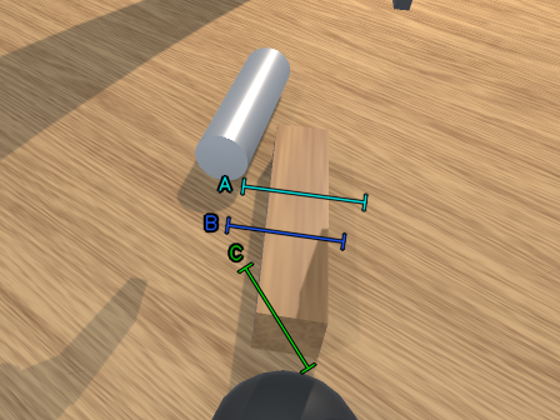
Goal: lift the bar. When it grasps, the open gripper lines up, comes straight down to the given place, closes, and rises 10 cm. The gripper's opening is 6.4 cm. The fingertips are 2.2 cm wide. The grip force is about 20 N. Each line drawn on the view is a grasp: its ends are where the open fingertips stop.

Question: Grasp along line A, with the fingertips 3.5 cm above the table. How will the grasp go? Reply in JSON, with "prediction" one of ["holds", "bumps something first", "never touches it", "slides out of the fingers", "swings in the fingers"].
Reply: {"prediction": "never touches it"}
